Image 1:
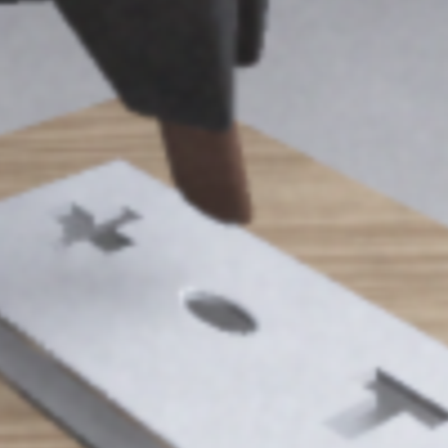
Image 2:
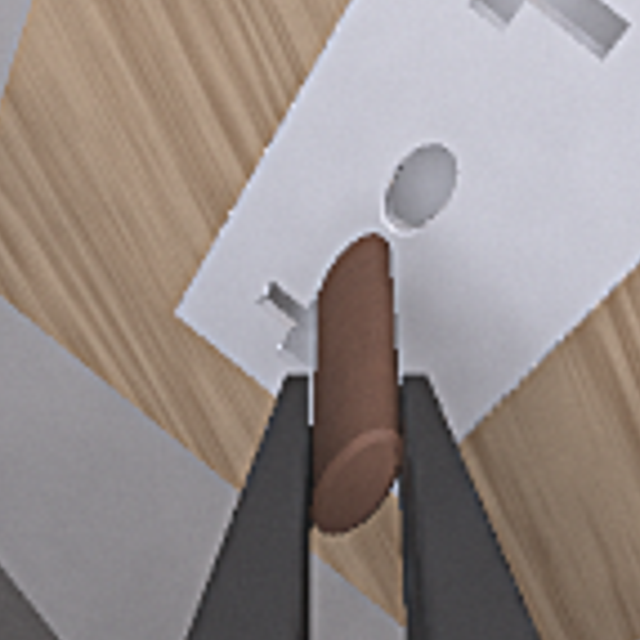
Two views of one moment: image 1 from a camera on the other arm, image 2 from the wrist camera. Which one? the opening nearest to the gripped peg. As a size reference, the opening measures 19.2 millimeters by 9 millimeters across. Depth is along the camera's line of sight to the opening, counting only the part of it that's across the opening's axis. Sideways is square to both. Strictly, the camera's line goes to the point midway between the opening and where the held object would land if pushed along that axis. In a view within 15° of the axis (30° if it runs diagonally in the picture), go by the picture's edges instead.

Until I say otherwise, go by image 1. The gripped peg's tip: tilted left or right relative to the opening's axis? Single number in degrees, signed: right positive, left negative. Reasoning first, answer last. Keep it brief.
Tip at [213, 198]
10 mm back along its center line: [205, 166]
If it were straight, that would be at [213, 147]
The difference has a component of 7.5 px left
At about 5.72 px/mm, that's 7.5 / 5.72 = 1.3 mm
Its rear end leans asin(1.3 / 10) = 7° that way, so its tip points right
So: 7
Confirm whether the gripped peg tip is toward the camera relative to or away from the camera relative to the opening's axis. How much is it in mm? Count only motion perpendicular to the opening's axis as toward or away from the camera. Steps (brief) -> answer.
Image 1: tip at [213, 198], opening at [218, 310]
Image 2: tip at [352, 281], opening at [417, 191]
Let g be the gap along the axis, d the offset away from image 1's camera, and s the offset to the right in image 1
s ≈ -1.3 mm
In image 1 it looks 20.0 mm out along the axis: 0.85 g + 0.53 d = 20.0
In image 2 it looks 1.9 mm across the axis (right is positive): -0.58 d - 0.81 s = 1.9
Solving: g = 24.4 mm, d = -1.5 mm
So: toward, 1.5 mm
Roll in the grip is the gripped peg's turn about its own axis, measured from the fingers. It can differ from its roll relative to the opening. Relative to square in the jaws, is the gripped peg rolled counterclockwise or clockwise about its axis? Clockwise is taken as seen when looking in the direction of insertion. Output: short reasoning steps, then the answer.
Across its tip, its midline runs from [200, 210] to [225, 186]
Square in the fingers, that would run from [206, 212] to [219, 183]
So it's rolled about 24° clockwise
So: clockwise
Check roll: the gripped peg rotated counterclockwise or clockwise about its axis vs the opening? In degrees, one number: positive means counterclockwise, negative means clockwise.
5
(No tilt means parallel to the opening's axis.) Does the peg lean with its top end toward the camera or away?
toward
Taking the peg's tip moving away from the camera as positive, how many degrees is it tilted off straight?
28°
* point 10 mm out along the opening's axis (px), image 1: [219, 264]
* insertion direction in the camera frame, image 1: [0.01, 0.87, 0.49]
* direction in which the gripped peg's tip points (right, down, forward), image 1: [0.17, 0.53, 0.83]
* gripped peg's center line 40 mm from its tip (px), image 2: [356, 469]
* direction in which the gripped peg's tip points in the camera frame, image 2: [0.01, -0.62, 0.78]
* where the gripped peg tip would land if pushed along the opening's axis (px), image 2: [427, 198]
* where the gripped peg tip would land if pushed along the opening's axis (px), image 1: [211, 313]
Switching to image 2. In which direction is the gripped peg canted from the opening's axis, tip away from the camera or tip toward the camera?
away
